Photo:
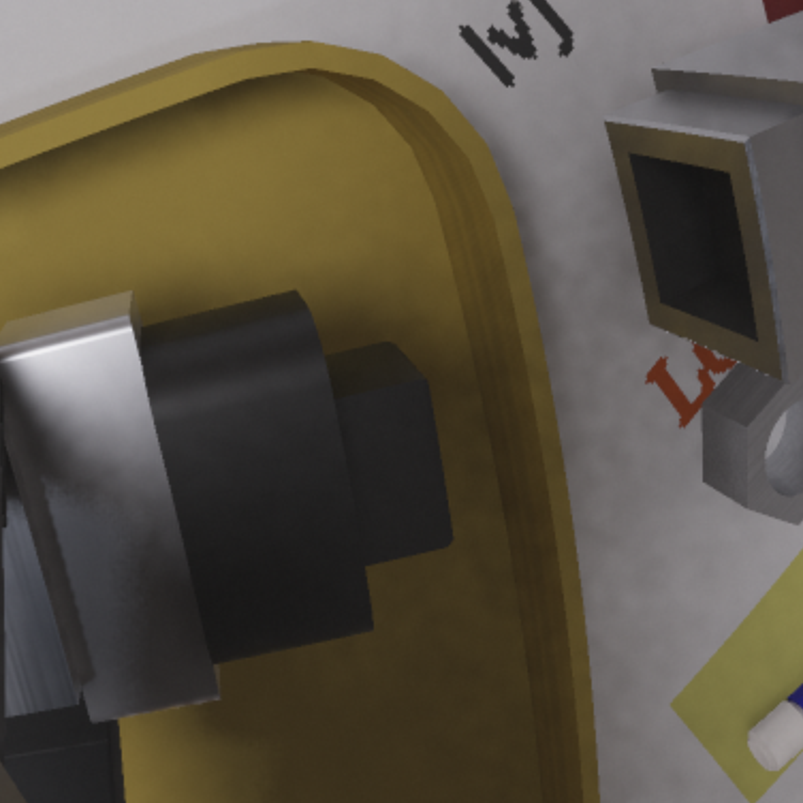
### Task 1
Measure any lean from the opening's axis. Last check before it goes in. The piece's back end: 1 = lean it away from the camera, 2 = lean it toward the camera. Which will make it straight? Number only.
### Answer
2
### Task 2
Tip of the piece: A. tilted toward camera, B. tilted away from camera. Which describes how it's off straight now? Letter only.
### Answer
A
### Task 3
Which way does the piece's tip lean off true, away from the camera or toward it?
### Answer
Toward
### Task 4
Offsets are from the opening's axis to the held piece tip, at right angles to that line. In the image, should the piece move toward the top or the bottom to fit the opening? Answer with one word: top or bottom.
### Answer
top
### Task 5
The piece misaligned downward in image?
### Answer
Yes
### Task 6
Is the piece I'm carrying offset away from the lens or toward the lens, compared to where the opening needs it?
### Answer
It's offset away from the lens.
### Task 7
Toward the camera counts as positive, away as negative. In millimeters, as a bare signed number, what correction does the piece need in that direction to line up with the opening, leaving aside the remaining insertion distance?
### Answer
3.1
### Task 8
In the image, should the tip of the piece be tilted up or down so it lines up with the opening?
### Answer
up
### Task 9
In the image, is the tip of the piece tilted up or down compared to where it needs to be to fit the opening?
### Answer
down
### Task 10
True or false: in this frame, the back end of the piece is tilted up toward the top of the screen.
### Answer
True
